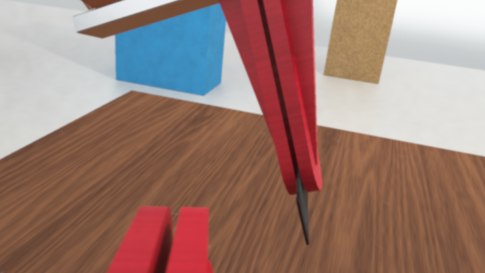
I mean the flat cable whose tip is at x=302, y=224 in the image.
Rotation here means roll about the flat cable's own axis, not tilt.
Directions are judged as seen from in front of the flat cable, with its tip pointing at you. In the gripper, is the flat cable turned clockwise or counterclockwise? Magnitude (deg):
5 degrees clockwise
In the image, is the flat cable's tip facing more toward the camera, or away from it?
toward
